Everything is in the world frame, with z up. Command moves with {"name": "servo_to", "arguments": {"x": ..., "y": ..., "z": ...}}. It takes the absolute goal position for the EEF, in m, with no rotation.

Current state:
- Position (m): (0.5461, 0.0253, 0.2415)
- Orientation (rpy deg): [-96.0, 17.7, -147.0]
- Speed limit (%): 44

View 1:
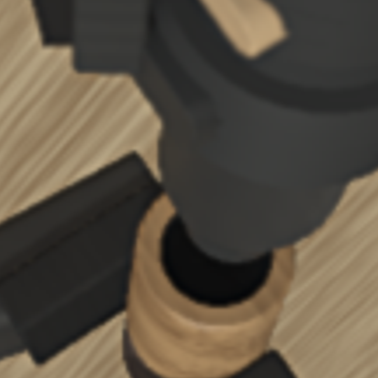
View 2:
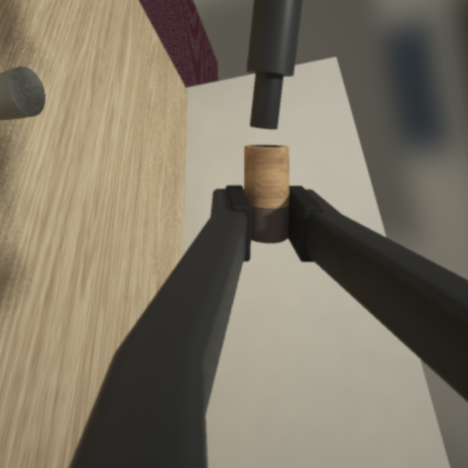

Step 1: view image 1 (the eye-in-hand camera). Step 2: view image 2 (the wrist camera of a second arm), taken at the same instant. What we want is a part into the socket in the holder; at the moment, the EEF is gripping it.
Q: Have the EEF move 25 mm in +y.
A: {"name": "servo_to", "arguments": {"x": 0.5461, "y": 0.0503, "z": 0.2415}}

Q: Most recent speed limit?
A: 44%
